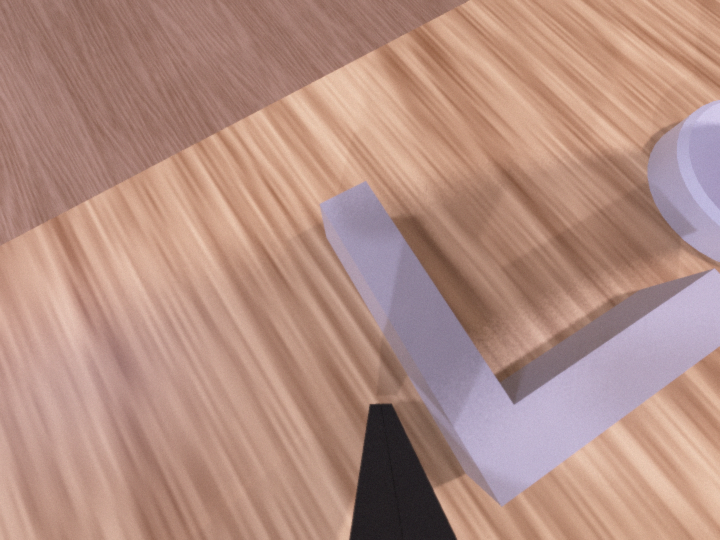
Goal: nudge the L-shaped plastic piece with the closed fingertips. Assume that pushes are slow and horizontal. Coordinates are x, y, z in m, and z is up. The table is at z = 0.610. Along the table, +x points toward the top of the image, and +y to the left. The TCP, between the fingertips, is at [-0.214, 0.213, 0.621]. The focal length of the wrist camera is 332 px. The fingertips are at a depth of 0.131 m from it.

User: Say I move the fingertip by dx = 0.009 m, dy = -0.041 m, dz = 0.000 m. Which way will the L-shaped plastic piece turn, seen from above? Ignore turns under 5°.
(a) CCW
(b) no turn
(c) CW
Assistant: a
